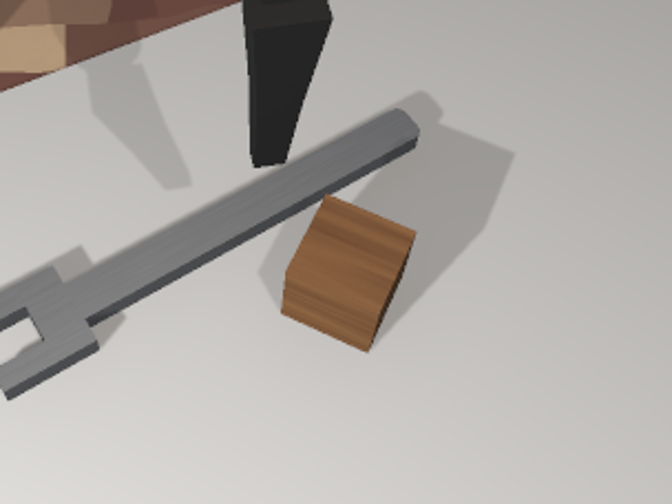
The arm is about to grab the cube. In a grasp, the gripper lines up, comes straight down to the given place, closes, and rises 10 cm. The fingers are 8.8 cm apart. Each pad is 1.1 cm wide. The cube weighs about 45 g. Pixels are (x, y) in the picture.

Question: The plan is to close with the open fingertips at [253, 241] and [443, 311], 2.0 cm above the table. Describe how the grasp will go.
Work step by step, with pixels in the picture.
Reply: Way in: clear.
The fingers overlap it by 2.2 cm from their tips.
Width at the pads: 4.2 cm
Once gripped, the pads press on it head-on.
Weight: about 45 g
Center of mass: [347, 273], 0.0 cm horizontally from the middle of where it's gripped
The pads can hold that.
Answer: It's held firmly, and lifts cleanly.
